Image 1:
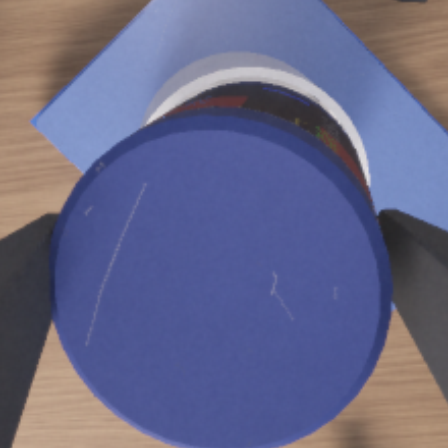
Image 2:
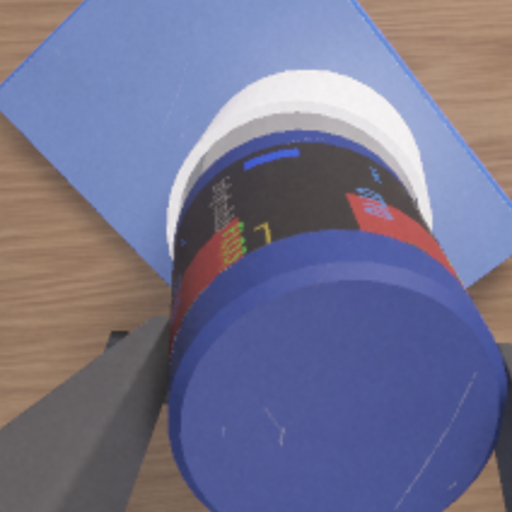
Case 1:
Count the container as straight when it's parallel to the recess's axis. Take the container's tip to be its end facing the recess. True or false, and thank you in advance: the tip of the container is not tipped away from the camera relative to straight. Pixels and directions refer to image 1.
False

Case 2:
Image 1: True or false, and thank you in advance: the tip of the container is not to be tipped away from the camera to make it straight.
True

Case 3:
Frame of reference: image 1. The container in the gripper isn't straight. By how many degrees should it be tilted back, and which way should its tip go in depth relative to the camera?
6°, tip toward the camera

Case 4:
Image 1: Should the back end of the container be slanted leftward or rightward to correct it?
It should be slanted rightward.
